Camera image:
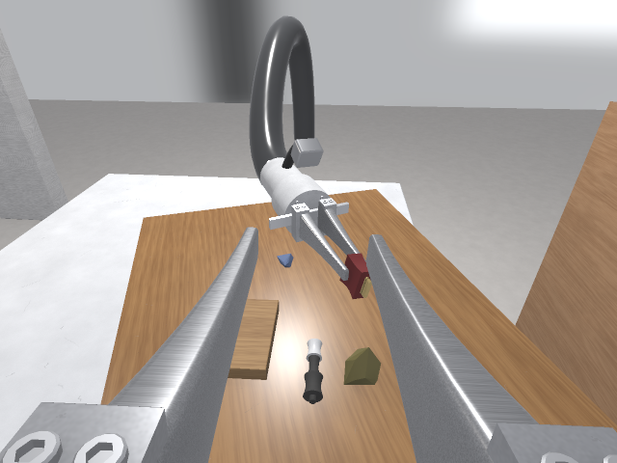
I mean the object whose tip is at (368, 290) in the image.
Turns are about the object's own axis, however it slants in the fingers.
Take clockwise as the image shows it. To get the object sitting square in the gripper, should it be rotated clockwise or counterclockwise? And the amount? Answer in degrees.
11° counterclockwise
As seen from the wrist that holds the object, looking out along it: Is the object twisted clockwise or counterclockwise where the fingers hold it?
counterclockwise
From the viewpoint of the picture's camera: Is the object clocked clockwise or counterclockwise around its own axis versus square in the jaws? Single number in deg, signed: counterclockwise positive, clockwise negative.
-11
